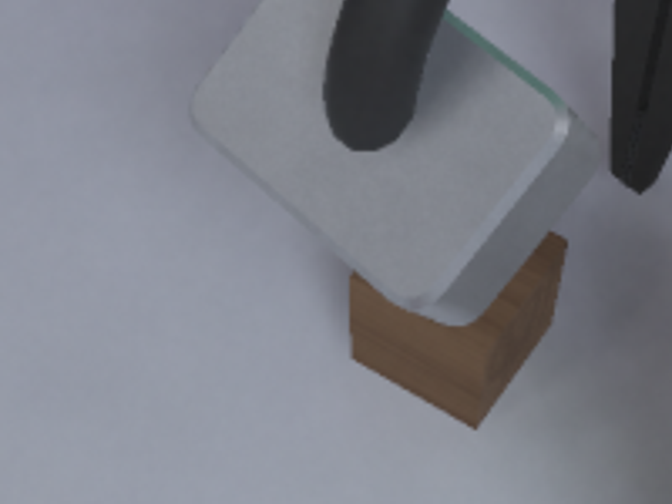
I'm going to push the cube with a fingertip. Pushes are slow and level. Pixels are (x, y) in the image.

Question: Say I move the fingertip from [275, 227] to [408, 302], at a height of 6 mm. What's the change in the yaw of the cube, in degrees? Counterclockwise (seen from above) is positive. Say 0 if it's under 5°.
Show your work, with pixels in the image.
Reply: In the image, it goes mostly right.
The center of mass is at [455, 301]. Projected to the push's height, it's at [453, 326].
The push's line passes through the center of mass.
Pushing right, through the center of mass, slides it with almost no turn.
Answer: 0
